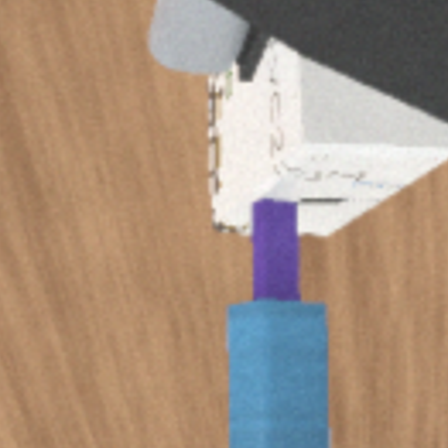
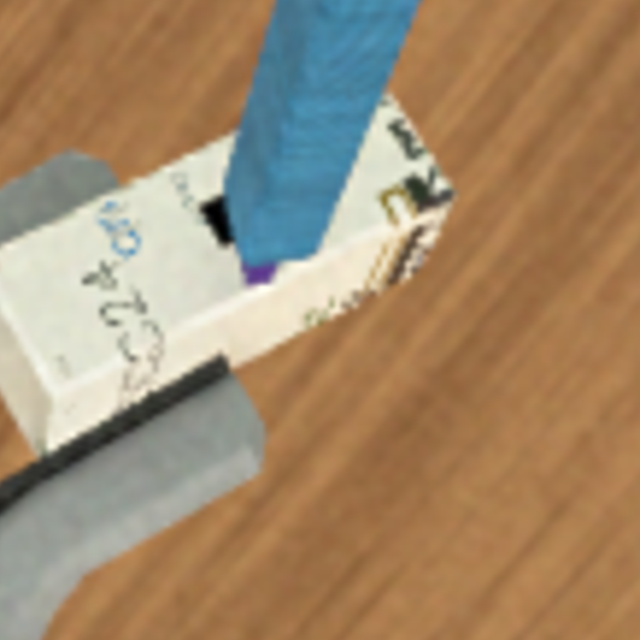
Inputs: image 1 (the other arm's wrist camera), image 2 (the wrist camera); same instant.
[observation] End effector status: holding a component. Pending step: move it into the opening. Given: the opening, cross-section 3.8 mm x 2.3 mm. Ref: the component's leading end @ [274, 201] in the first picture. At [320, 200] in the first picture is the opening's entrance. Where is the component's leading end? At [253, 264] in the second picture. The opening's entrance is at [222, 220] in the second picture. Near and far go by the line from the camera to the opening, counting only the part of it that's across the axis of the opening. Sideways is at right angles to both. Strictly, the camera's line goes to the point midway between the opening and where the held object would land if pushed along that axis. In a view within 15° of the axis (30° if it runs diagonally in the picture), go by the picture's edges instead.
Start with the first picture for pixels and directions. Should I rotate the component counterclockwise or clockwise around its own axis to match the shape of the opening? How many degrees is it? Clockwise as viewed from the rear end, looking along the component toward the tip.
Hard to tell from this view: somewhere between 7.0° counterclockwise and 39.0° counterclockwise. I'd look again from closer, or from another side.

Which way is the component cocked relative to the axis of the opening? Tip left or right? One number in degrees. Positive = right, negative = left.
0.0
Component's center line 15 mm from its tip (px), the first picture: [278, 373]
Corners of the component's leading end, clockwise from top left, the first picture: [250, 202], [263, 197], [297, 201], [284, 205]
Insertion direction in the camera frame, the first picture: [0.00, -1.00, 0.05]
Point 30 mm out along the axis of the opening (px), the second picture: [280, 28]
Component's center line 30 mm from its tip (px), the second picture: [318, 79]
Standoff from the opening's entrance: 0.2 mm
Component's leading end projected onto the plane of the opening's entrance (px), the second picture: [253, 265]
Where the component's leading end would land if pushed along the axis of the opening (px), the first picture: [274, 200]

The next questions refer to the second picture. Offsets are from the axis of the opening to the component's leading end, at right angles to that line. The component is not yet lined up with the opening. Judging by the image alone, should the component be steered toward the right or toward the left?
Toward the left
